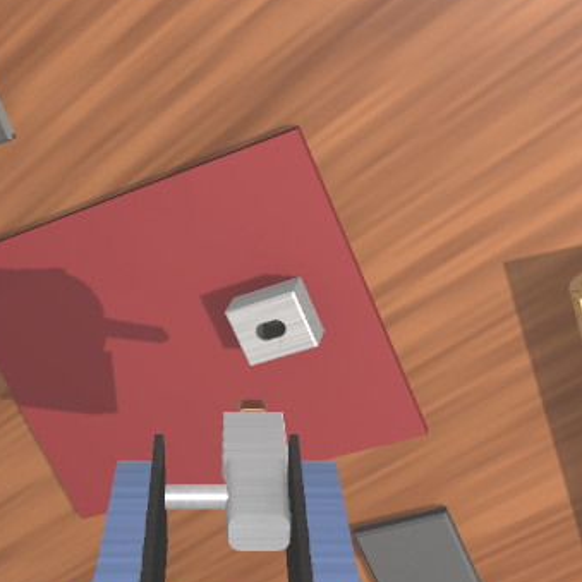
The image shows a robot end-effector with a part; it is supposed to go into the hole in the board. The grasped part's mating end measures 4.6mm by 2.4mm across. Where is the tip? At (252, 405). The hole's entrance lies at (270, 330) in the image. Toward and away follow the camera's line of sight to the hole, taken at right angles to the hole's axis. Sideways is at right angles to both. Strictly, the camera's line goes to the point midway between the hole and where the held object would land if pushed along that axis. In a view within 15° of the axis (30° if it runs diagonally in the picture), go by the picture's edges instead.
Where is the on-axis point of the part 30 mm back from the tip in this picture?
(257, 501)
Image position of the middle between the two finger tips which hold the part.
(226, 489)
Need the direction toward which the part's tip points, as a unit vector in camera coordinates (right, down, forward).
[0.00, -0.33, 0.95]
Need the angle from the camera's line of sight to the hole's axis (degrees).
29°
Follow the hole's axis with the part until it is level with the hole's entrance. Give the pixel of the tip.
(273, 359)
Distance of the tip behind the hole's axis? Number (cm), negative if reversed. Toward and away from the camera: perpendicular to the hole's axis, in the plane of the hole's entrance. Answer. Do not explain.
+0.51
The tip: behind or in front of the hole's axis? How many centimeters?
Behind, 0.51 cm
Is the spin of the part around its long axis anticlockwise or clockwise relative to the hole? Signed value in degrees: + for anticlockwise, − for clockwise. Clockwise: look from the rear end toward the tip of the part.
-24
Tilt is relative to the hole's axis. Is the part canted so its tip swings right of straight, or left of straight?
Left
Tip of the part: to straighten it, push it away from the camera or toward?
Toward
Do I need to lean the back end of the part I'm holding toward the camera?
No.
